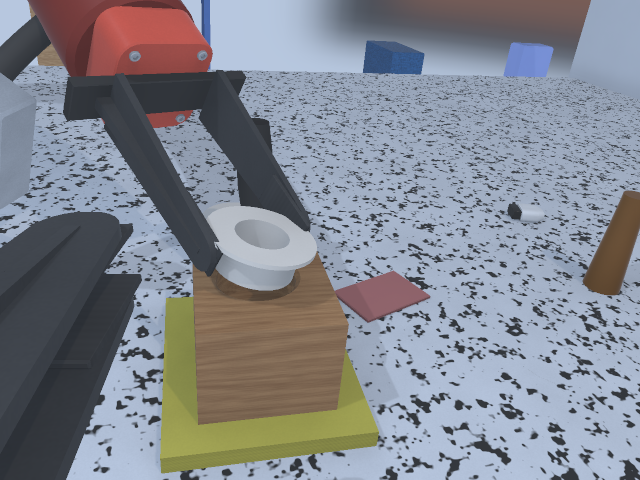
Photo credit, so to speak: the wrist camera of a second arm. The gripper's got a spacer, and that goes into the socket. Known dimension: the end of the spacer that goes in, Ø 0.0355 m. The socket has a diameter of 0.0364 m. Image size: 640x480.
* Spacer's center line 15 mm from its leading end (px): (261, 236)
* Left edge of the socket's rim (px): (215, 274)

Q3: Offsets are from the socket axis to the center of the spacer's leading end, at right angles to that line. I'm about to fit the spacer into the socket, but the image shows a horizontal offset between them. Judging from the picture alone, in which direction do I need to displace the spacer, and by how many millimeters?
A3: Right, 1 mm.

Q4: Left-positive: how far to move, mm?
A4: -1 mm
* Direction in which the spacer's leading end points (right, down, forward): [-0.29, 0.84, 0.45]

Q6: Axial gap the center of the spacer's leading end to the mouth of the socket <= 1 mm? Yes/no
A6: No
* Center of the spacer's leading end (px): (253, 266)
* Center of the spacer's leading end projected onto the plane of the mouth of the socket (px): (252, 284)
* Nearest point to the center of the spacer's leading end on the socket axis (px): (256, 257)
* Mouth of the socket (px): (256, 275)

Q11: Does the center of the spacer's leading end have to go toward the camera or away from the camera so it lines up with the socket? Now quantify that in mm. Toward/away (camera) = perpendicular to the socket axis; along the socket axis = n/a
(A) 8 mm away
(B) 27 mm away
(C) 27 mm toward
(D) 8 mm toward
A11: A

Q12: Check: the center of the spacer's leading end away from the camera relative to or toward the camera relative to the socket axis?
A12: Toward
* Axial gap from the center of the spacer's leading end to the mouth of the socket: 10 mm
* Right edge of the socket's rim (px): (296, 276)
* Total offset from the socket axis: 8 mm
